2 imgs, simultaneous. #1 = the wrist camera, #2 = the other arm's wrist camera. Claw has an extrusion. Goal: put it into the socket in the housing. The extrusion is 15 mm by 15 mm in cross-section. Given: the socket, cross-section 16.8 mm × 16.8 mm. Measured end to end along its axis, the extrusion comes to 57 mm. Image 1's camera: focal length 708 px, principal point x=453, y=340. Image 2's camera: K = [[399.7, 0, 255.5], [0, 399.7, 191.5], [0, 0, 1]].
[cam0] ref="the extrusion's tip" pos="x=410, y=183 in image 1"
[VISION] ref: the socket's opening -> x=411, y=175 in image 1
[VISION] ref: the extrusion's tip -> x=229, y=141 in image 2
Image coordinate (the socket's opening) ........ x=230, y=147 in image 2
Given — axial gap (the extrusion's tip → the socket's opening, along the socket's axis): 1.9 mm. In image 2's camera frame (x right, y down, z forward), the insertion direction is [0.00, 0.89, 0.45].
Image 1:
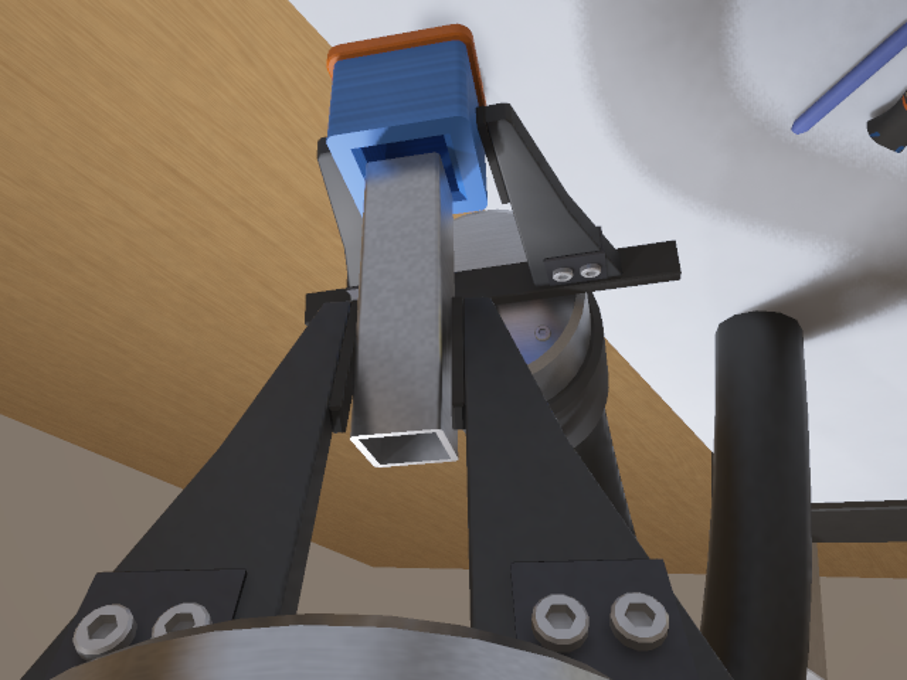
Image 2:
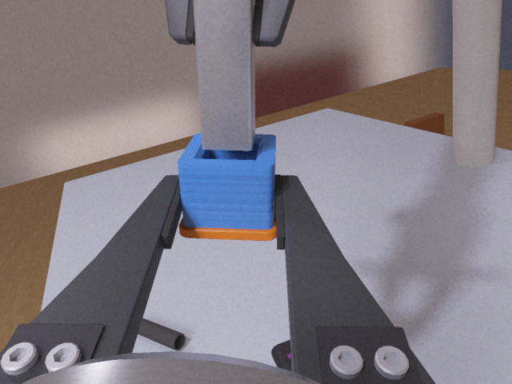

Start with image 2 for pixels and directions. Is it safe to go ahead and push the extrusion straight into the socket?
Yes. It's lined up and straight, so push it straight in.
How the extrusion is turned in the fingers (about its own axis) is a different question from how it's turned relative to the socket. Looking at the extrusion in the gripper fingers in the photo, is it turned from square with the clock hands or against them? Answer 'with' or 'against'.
against
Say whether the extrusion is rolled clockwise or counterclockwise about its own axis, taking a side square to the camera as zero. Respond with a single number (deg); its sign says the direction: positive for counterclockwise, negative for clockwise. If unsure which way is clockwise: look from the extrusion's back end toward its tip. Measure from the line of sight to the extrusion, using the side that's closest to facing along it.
-8
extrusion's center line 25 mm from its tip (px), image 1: x=409, y=285
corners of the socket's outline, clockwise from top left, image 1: x=360, y=153, x=443, y=140, x=459, y=196, x=383, y=207
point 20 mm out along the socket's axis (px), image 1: x=410, y=255
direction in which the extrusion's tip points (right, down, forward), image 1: [-0.02, -0.87, 0.49]
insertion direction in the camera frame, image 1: [-0.02, -0.88, 0.48]
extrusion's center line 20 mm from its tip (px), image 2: x=227, y=76
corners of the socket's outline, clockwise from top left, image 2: x=208, y=138, x=259, y=139, x=255, y=158, x=199, y=156
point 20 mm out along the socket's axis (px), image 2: x=228, y=82
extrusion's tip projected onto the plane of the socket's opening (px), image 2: x=230, y=147
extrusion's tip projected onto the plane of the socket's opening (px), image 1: x=410, y=175
